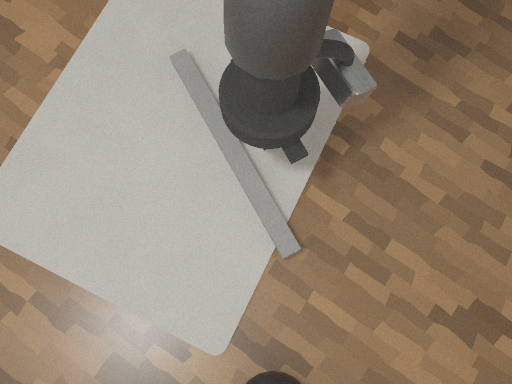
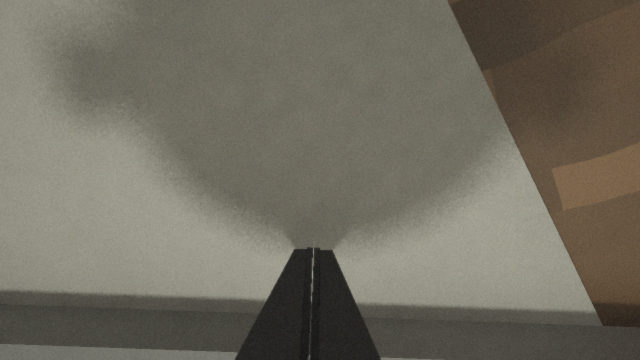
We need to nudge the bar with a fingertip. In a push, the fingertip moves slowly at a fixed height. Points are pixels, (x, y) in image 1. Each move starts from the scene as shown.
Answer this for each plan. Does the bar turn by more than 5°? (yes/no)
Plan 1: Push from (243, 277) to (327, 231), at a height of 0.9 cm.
yes
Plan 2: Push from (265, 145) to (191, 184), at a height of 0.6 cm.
yes
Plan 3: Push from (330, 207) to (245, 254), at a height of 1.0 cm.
yes
